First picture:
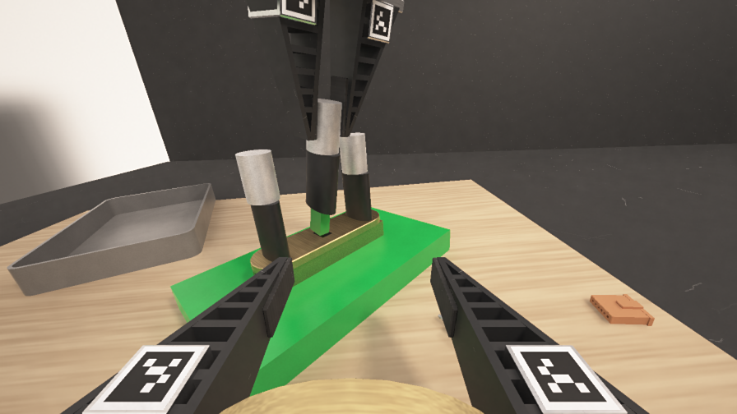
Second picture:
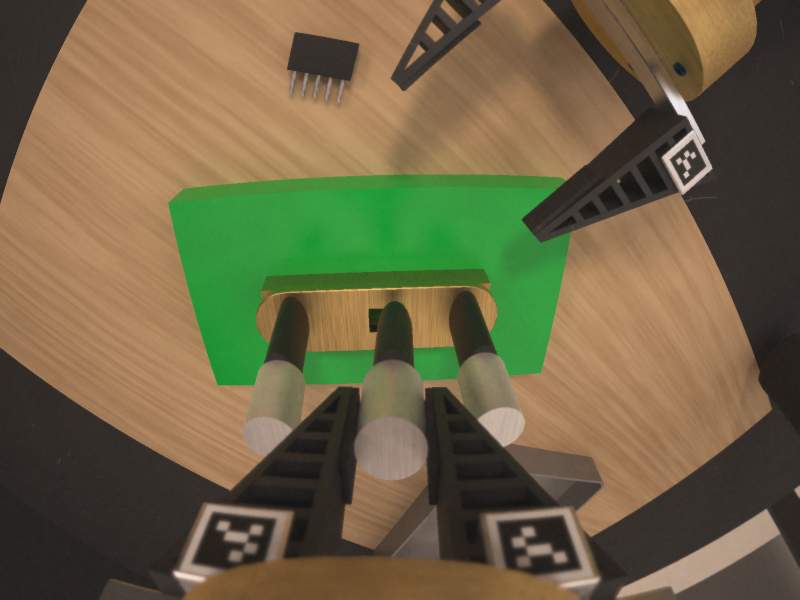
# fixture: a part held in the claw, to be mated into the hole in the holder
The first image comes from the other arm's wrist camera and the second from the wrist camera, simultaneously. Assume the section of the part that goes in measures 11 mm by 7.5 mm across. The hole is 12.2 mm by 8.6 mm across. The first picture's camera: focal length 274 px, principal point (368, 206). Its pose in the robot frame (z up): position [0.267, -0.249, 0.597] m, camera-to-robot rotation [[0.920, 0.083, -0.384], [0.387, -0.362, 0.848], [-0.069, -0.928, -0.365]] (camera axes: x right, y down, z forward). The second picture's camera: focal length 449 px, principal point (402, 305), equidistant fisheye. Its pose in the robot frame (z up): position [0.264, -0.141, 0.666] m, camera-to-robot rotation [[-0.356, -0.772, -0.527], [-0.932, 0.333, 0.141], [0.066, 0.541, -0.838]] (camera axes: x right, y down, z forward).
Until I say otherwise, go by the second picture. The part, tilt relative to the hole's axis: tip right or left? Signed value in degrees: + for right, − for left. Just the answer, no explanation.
3
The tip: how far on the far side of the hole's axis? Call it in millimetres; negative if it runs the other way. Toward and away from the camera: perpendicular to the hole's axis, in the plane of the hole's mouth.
-6.7
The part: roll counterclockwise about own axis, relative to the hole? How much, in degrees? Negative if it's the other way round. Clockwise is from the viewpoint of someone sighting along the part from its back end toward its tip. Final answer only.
0
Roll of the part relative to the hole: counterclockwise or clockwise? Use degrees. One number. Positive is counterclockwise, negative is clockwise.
0
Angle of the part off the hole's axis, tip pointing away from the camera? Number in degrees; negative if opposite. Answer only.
11
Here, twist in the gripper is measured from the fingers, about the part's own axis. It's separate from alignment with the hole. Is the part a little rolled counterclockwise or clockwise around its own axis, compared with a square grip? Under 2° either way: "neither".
neither
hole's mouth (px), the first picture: (322, 233)
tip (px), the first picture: (319, 230)
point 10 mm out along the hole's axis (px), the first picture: (320, 220)
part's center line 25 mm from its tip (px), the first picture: (320, 197)
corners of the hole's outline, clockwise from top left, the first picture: (312, 233), (322, 228), (332, 233), (322, 237)
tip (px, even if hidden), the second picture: (395, 315)
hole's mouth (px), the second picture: (379, 320)
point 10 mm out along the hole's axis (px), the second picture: (379, 334)
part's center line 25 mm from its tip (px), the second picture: (394, 343)
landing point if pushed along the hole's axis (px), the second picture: (394, 306)
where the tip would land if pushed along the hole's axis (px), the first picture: (320, 239)
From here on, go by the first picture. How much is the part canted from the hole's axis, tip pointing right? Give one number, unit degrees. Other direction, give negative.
-9
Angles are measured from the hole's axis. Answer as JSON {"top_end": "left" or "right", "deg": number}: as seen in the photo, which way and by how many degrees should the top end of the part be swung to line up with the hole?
{"top_end": "left", "deg": 9}
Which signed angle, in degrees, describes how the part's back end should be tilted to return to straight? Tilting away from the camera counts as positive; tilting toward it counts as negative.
+7°
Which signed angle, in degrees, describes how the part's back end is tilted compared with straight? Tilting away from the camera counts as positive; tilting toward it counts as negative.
-7°
